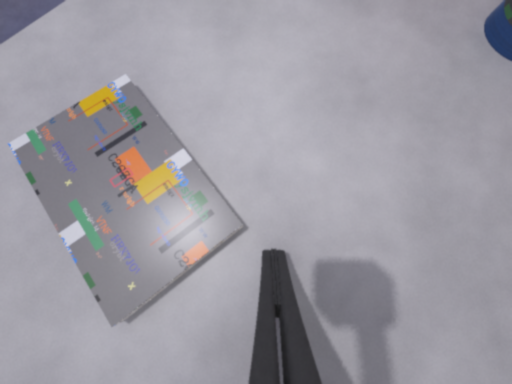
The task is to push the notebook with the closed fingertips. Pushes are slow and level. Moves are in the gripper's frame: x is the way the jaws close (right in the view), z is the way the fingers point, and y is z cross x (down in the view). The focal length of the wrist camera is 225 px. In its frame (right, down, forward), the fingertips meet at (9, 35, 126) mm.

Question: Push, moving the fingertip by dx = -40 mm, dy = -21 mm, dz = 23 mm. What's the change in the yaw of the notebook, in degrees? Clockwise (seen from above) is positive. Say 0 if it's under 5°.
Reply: -7
